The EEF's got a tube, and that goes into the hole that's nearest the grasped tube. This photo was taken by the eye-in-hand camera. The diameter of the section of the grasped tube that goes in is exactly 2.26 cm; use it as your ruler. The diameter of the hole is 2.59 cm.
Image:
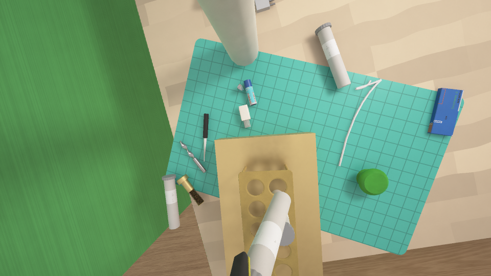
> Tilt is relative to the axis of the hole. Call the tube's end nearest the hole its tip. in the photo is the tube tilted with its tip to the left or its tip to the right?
right
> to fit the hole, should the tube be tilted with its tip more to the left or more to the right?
left
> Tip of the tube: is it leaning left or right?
Right.
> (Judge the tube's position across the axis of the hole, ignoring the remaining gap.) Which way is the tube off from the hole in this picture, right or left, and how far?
Right, 3.1 mm
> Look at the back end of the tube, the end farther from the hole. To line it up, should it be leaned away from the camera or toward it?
Toward it
